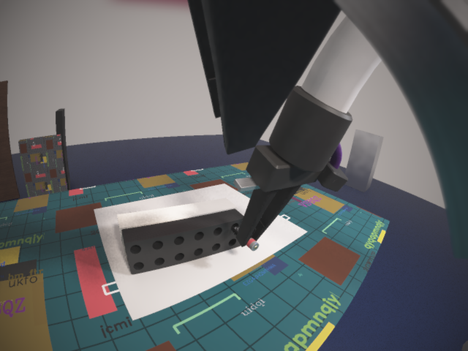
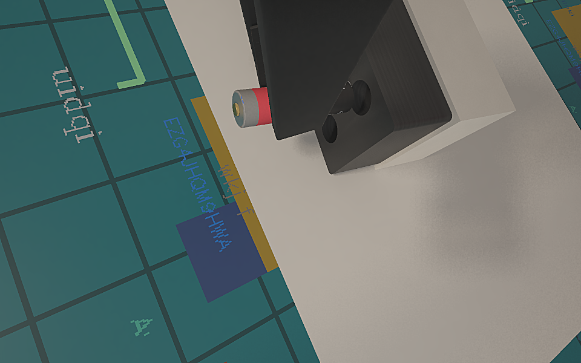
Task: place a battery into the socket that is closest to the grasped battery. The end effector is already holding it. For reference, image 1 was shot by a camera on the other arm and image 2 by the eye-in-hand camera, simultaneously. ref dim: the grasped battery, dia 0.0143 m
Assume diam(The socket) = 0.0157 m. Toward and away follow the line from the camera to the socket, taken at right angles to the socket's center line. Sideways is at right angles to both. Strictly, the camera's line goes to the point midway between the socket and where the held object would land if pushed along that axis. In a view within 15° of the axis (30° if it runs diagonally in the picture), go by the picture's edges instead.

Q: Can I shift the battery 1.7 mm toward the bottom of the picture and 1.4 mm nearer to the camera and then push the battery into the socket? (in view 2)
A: Yes. It's already straight, so go ahead.
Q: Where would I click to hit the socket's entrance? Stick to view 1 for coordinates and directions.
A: (234,227)
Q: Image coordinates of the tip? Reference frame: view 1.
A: (236,230)
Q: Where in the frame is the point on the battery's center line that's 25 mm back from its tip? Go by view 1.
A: (245,238)
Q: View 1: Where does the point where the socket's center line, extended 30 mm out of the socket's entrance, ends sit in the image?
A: (245,237)
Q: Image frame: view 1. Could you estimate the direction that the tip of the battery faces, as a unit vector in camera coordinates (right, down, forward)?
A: [-0.56, -0.33, 0.76]
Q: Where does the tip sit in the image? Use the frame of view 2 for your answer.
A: (344,96)
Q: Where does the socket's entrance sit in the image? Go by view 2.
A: (360,97)
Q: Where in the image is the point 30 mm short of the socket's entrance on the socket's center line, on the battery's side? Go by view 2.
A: (301,105)
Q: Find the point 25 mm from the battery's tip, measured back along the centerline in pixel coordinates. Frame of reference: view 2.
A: (295,102)
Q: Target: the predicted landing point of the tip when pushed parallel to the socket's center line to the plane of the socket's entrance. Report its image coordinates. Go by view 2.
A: (358,94)
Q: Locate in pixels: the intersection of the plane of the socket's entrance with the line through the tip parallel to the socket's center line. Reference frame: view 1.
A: (233,227)
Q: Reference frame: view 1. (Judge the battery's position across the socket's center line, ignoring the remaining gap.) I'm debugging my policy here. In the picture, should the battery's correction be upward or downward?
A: Upward
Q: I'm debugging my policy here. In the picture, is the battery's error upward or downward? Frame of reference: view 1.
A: Downward
